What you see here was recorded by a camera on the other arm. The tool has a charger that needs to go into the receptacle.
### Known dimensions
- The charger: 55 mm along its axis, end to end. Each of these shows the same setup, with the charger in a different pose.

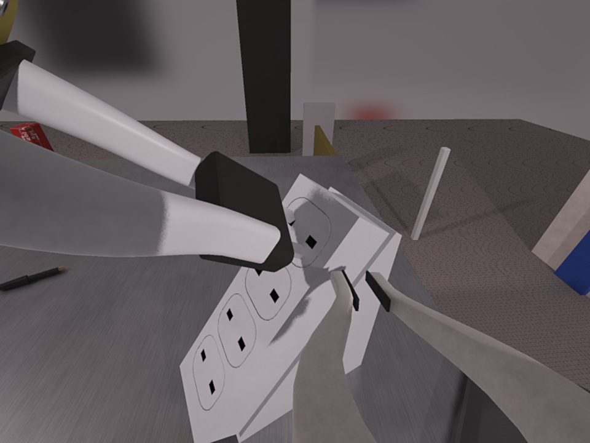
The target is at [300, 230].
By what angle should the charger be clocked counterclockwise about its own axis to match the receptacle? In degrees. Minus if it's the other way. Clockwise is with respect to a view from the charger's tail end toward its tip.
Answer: 27.0
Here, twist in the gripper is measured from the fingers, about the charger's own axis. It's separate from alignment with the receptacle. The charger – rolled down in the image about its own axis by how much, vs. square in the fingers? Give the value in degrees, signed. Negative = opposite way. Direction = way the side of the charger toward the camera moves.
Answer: 27.0
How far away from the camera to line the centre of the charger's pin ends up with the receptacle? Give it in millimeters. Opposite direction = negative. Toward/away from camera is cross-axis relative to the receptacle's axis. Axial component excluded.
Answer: -1.1

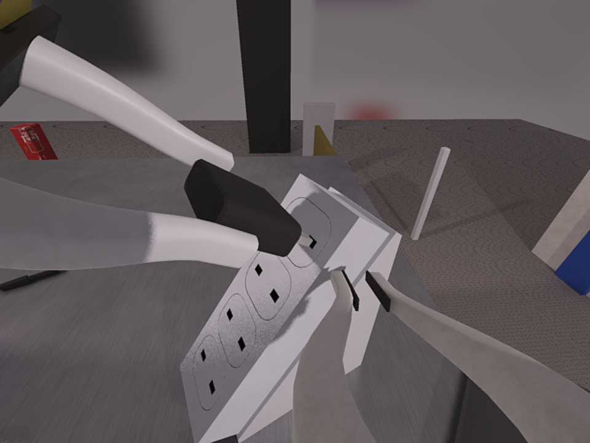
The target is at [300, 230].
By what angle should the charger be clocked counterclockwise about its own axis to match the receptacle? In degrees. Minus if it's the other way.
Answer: 0.0
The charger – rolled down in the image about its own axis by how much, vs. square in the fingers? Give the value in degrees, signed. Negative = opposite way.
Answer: -16.5
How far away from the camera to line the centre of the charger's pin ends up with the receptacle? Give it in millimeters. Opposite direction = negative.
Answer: 0.1
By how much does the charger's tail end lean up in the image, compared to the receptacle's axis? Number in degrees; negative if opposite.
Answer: 0.1

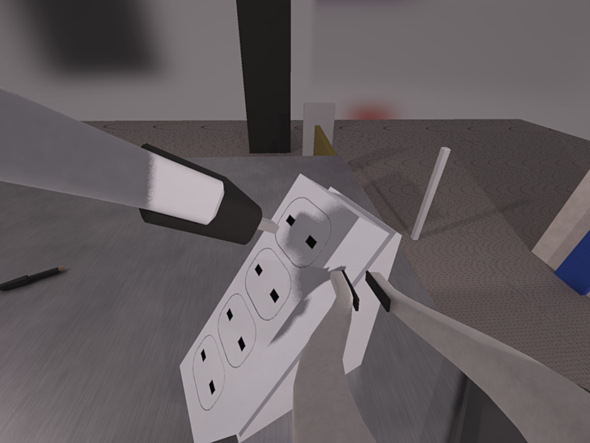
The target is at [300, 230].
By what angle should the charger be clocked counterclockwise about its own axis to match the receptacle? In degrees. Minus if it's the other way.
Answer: -4.8
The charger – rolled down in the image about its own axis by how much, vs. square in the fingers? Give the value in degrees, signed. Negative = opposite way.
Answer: 10.8
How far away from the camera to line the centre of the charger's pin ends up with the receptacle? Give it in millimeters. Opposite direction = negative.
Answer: -4.3
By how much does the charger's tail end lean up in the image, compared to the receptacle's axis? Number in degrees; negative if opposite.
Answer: -1.4

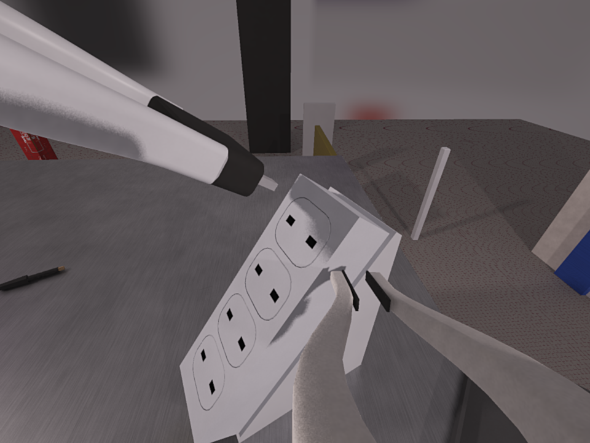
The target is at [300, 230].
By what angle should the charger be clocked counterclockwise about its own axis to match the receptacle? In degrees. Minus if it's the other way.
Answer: 0.3
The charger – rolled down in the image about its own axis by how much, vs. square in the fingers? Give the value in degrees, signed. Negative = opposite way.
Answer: 0.3
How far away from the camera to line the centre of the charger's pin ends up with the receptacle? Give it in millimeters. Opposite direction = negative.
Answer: -19.6
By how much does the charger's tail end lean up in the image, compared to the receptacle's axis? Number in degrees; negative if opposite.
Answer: -2.1

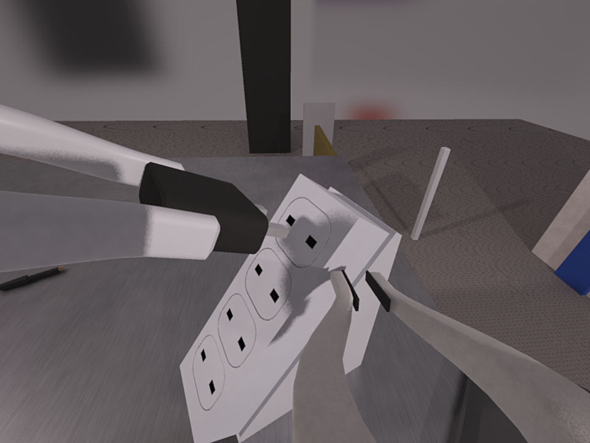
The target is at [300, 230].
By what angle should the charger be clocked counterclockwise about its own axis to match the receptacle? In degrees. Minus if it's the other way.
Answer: -4.2
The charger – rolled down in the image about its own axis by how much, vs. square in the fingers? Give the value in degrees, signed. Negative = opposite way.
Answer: -1.6
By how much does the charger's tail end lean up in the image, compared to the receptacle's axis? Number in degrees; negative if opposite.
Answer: -8.3

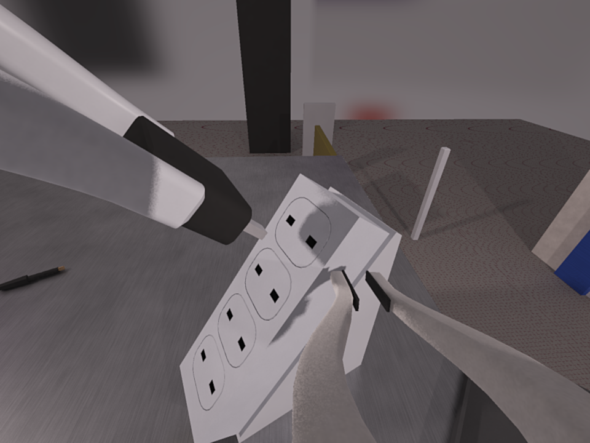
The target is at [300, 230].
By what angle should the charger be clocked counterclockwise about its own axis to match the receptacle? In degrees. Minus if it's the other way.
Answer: 0.6
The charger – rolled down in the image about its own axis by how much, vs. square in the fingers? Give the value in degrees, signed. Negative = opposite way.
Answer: 0.0
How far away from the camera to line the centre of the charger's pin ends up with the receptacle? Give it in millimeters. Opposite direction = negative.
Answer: -0.4
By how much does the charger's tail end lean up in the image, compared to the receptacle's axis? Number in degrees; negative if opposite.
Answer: 8.6
